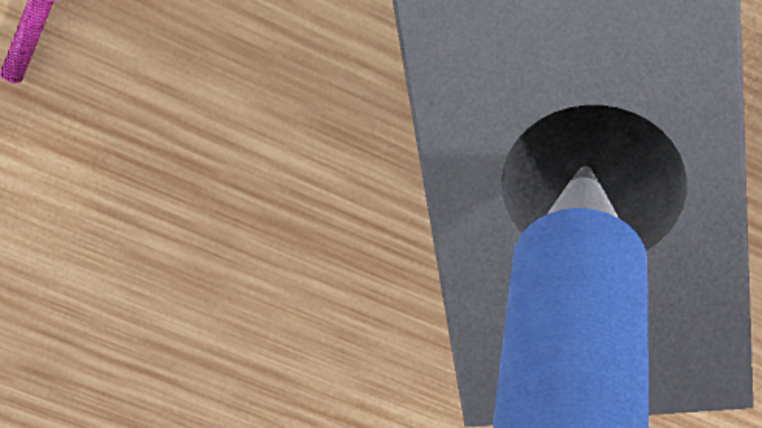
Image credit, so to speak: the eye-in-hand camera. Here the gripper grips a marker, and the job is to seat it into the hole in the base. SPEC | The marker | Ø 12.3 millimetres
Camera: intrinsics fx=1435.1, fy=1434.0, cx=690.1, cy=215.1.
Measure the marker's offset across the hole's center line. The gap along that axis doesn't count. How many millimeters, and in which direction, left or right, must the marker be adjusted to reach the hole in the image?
1 mm, right
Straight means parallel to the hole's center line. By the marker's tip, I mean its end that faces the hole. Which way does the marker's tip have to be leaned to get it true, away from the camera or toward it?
Away
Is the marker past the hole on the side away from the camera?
No
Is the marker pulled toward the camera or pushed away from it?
pulled
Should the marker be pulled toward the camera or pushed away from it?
pushed
